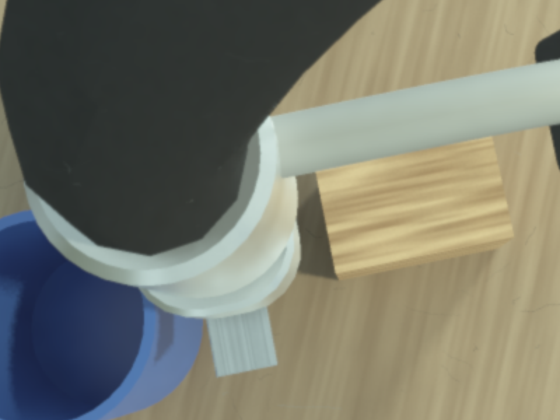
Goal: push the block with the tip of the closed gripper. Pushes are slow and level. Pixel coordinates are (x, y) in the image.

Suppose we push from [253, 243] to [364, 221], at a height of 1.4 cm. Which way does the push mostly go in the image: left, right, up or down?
right

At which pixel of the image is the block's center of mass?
[411, 209]

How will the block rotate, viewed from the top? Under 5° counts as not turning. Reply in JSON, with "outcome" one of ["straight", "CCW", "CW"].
{"outcome": "straight"}
